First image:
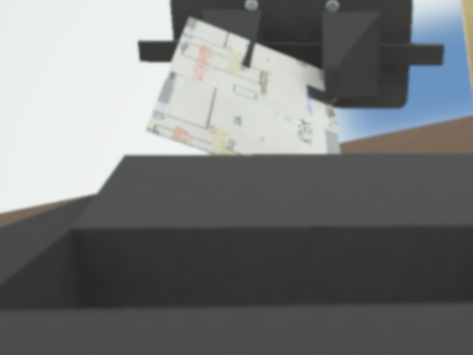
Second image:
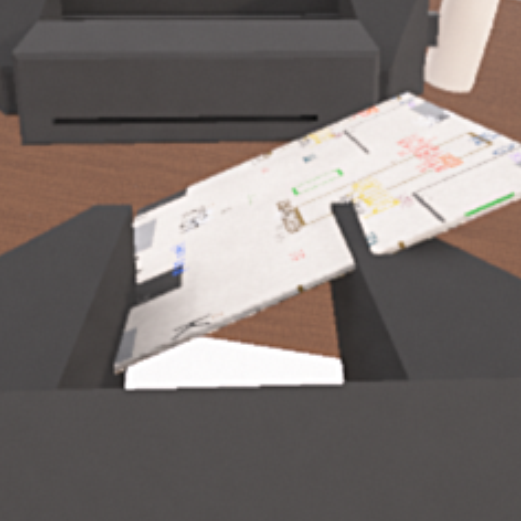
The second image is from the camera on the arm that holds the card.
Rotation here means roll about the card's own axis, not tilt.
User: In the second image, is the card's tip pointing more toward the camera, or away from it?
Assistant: Away
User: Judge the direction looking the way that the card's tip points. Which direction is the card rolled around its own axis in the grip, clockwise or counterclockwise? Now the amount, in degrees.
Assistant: 23° counterclockwise
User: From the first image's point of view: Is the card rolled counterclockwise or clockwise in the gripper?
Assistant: Clockwise
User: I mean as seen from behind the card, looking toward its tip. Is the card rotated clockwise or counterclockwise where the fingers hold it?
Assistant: Counterclockwise
